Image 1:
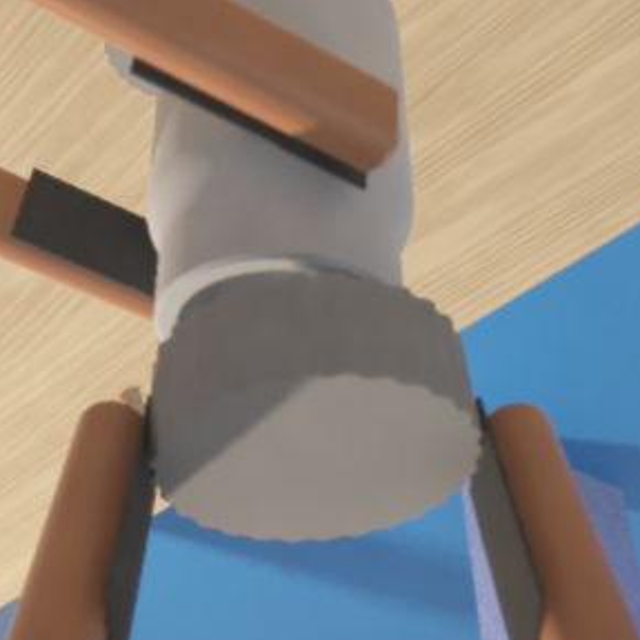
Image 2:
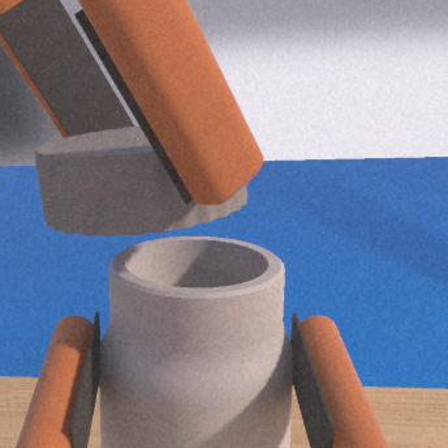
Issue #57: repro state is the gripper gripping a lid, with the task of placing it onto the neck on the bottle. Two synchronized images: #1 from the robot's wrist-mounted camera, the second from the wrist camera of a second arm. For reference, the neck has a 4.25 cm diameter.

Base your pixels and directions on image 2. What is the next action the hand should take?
Swing the lid's tail end 6° right, pivoting on its leading end. Move the lid 12.0 mm right and 2.0 mm farther from the camera. Then slide it straight on.
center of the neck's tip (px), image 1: (279, 328)
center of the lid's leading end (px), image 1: (308, 370)
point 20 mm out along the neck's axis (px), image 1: (278, 437)
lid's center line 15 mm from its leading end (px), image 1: (316, 458)
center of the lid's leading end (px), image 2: (146, 206)
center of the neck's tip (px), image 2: (196, 261)
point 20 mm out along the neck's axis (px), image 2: (197, 180)
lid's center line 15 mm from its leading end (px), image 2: (139, 143)
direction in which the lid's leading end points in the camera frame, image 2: [0.10, 0.97, 0.22]
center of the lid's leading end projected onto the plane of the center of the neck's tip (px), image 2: (147, 264)
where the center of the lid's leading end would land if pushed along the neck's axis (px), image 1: (307, 291)
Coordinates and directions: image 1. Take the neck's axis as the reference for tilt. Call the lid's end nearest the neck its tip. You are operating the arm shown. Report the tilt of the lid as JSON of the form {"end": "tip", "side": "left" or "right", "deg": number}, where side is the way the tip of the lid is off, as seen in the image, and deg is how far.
{"end": "tip", "side": "left", "deg": 4}
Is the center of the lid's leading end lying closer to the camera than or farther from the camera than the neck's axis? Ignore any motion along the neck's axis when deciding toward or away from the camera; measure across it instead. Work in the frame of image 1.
closer
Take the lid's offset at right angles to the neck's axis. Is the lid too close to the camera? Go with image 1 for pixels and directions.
Yes.
